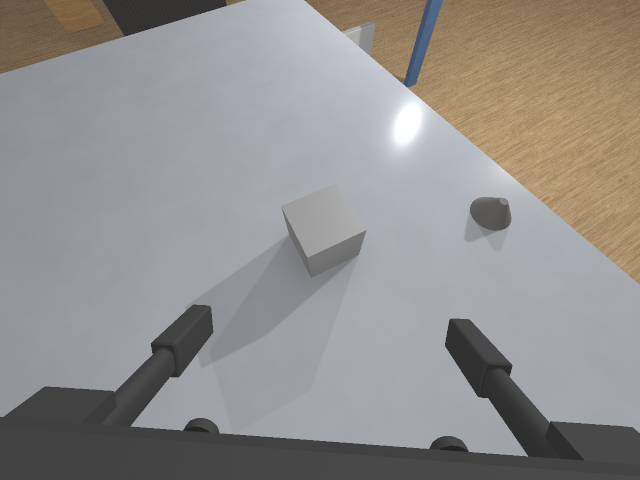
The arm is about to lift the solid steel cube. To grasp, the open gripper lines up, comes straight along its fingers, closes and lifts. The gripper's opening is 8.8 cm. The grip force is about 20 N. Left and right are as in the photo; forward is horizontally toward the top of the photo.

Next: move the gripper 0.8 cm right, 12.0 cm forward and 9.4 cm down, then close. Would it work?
No.

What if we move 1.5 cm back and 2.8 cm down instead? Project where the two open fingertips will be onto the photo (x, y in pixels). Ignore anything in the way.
(231, 361) and (426, 374)

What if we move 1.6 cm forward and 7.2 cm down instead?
(260, 311) and (393, 318)

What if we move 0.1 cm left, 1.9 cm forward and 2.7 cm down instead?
(239, 287) and (412, 296)

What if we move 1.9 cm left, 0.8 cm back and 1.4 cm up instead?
(131, 340) and (407, 356)
